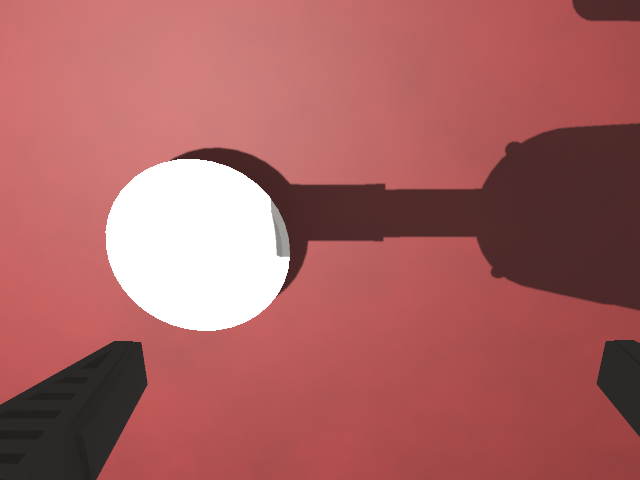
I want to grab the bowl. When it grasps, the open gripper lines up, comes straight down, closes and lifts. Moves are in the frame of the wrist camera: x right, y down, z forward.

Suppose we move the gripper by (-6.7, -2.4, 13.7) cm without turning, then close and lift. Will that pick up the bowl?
Yes.
